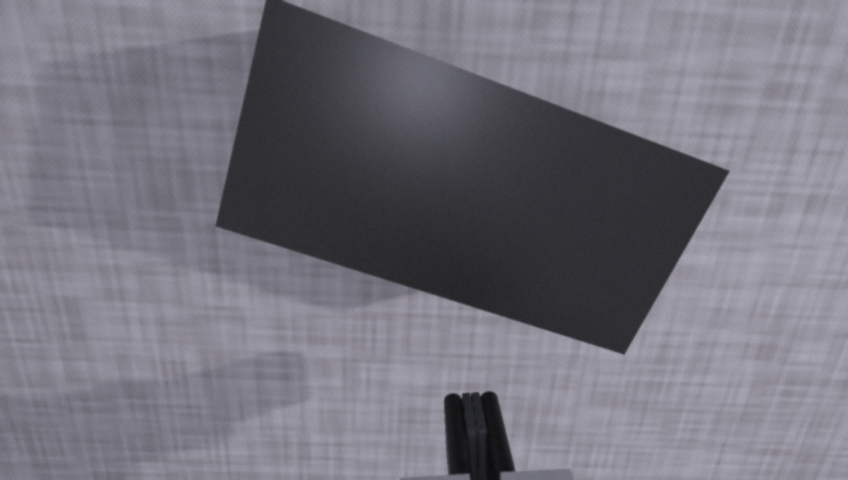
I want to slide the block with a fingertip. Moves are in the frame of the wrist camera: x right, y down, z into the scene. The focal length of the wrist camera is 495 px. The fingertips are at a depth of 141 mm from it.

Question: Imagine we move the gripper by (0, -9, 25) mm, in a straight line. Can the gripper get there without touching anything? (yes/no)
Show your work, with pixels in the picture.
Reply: Path of the gripper's tip: (471, 422) to (463, 368)
Height above the table: 51 mm to 25 mm
Nothing is in the way.
Answer: yes
